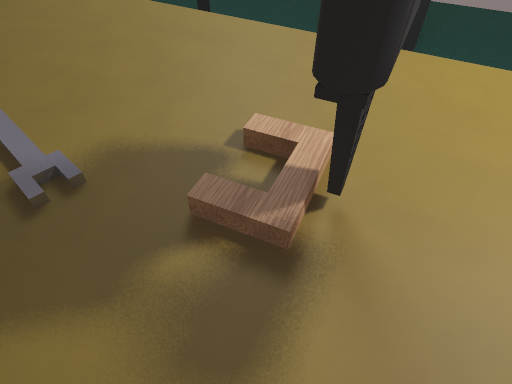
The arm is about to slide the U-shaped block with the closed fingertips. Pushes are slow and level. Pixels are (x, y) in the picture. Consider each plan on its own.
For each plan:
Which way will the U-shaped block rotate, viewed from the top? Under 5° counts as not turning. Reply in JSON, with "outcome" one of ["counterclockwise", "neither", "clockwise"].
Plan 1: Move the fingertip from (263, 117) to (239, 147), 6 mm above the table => {"outcome": "counterclockwise"}
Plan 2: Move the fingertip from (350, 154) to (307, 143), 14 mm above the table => {"outcome": "counterclockwise"}
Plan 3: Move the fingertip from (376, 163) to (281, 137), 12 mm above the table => {"outcome": "counterclockwise"}
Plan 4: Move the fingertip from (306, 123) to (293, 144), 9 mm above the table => {"outcome": "neither"}
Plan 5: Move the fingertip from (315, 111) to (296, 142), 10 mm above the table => {"outcome": "neither"}
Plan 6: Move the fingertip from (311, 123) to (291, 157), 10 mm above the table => {"outcome": "neither"}
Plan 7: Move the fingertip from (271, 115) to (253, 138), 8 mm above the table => {"outcome": "counterclockwise"}
